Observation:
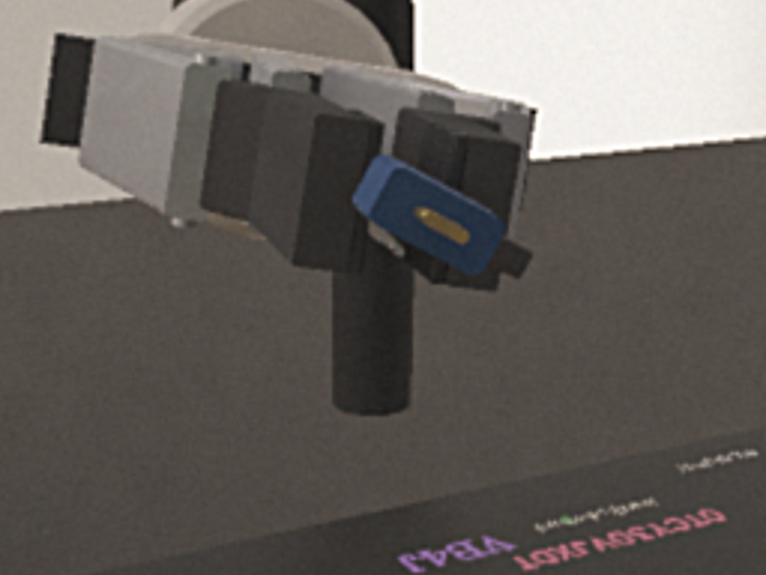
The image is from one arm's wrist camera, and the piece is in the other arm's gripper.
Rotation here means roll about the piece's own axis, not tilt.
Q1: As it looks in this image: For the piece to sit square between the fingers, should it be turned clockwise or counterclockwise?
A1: counterclockwise
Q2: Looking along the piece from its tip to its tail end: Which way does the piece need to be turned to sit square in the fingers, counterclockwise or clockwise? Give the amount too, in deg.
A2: counterclockwise, 20 degrees
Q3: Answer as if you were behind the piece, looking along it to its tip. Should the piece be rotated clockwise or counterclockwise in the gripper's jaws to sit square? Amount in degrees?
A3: clockwise, 20 degrees
